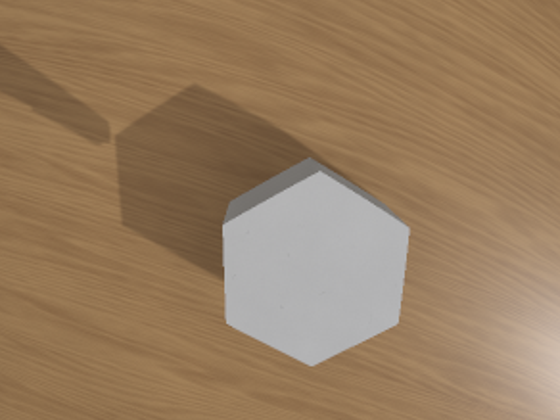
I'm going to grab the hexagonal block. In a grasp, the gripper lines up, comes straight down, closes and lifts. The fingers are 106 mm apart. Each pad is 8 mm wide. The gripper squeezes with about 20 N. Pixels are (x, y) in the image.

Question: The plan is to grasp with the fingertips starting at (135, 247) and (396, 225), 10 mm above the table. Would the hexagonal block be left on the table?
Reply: No.
